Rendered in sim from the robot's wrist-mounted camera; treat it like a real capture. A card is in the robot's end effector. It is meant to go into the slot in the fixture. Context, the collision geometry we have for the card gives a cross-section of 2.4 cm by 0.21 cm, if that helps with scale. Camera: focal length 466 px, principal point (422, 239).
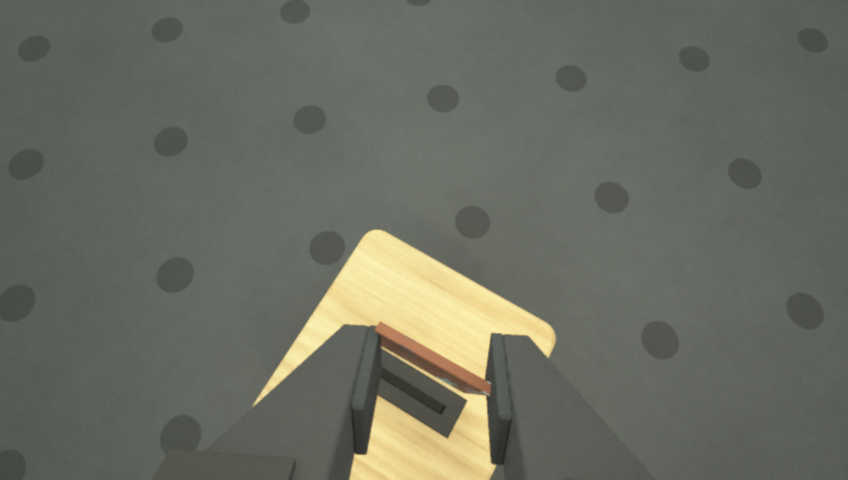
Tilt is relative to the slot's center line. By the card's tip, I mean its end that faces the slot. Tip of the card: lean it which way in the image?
Right
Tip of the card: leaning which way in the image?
Left
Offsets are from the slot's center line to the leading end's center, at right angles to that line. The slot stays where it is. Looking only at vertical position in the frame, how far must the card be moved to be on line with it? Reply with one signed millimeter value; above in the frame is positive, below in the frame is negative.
-5 mm
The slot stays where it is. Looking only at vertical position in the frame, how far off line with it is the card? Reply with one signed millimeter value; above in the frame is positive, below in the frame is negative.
+5 mm
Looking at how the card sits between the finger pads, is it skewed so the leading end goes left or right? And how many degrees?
4.7 deg left
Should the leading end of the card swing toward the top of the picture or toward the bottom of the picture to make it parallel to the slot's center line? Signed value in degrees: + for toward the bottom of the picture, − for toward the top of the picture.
0.2
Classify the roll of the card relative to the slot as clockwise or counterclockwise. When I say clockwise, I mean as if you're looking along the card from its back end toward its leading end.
Counterclockwise
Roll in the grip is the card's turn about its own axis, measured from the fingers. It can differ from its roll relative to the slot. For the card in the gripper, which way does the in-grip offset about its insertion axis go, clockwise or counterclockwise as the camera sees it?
clockwise
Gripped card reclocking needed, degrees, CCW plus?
+24.9°
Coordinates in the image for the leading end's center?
(423, 365)
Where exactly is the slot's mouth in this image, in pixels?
(403, 385)
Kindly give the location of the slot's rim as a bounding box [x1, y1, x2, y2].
[360, 356, 446, 415]
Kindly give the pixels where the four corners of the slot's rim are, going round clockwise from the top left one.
(365, 356), (446, 406), (441, 415), (360, 365)
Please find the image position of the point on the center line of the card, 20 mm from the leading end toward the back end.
(429, 361)
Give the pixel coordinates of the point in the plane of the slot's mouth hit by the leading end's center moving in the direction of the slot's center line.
(422, 366)
